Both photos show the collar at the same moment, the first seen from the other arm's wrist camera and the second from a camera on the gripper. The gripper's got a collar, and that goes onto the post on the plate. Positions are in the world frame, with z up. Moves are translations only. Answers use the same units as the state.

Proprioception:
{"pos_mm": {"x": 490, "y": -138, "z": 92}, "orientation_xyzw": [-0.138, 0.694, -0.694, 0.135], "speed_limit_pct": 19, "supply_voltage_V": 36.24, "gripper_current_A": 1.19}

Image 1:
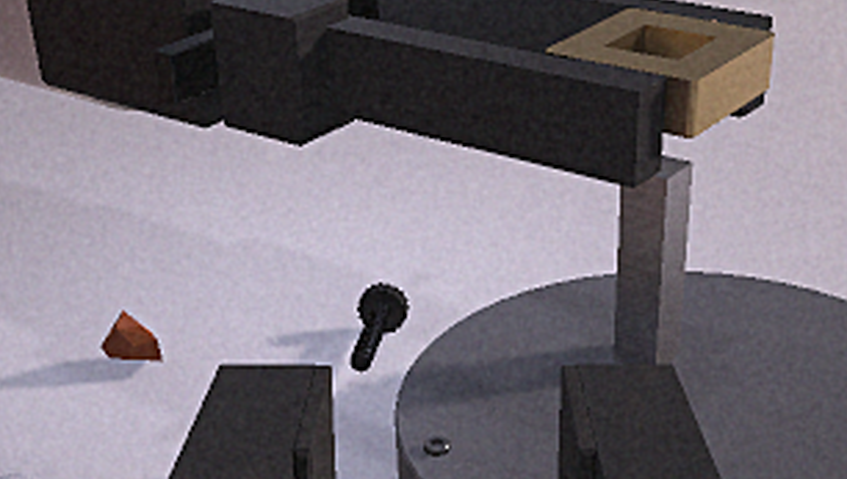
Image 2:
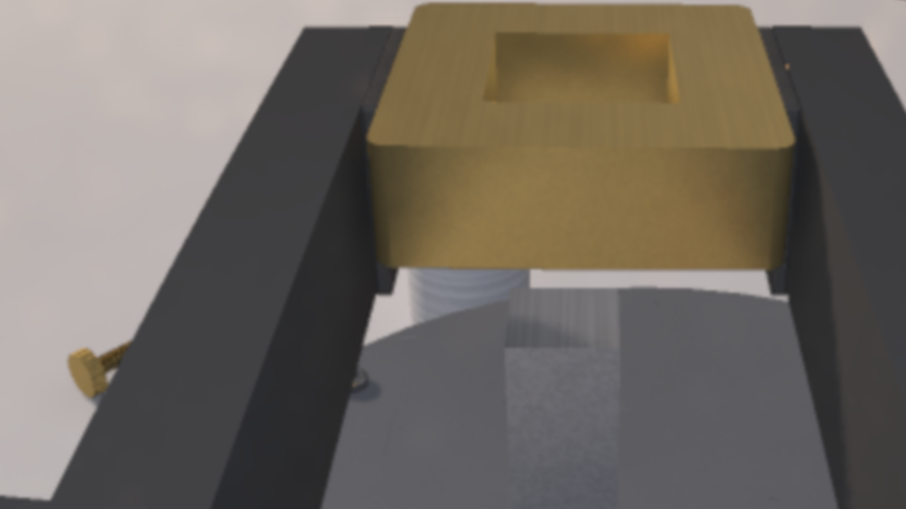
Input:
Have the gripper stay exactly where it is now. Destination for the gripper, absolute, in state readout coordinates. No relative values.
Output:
{"x": 490, "y": -138, "z": 92}
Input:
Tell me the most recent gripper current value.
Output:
1.19 A
